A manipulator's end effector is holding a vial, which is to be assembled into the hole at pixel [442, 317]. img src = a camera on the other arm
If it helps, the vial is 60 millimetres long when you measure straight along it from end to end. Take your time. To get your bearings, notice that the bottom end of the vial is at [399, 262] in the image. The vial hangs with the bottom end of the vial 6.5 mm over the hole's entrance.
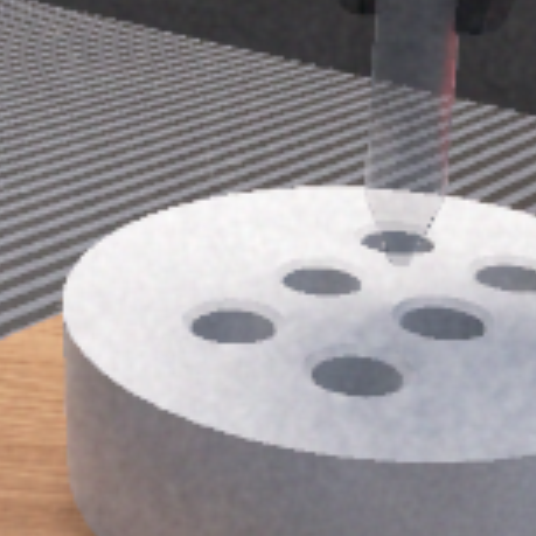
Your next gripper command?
Shift the vial 7.1 mm right and 3.6 mm to the near side. Then slide it straight in.
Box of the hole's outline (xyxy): [400, 299, 485, 336]
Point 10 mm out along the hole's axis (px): [449, 254]
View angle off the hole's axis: 65 degrees
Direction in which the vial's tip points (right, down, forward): [-0.01, 0.92, 0.39]
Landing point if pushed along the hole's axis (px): [395, 302]
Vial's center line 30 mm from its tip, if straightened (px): [415, 65]
